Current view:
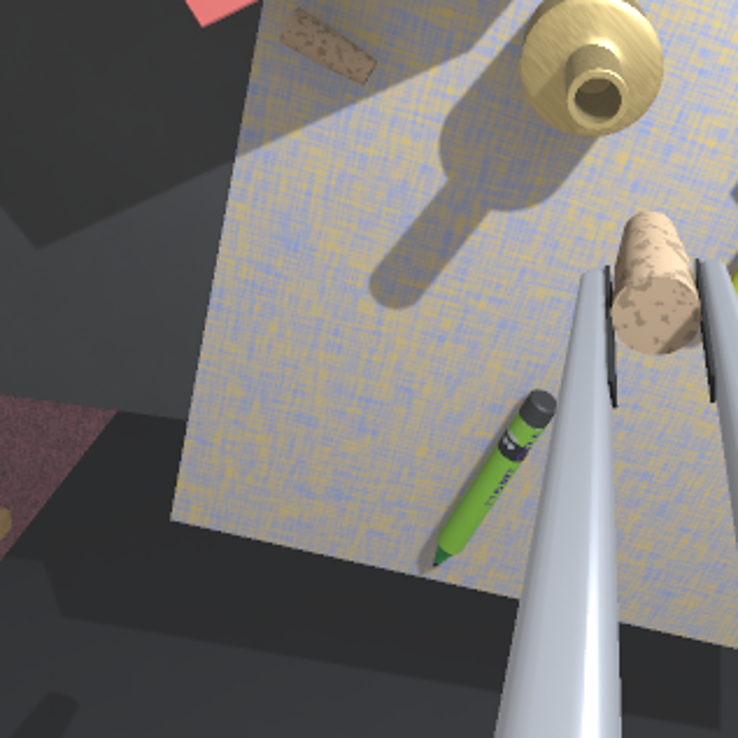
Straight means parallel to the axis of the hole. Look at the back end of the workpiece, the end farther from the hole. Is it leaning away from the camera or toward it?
Toward it
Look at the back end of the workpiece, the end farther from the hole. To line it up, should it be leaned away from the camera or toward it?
Away
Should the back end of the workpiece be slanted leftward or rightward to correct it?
It should be slanted rightward.
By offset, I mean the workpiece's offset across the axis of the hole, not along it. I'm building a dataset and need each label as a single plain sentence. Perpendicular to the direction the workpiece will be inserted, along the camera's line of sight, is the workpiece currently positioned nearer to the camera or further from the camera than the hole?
It is positioned further from the camera.
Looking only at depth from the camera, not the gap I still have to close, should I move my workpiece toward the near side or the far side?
Toward the near side.
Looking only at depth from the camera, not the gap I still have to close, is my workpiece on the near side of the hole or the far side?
It's on the far side.
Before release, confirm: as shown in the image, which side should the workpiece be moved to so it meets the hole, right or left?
Left
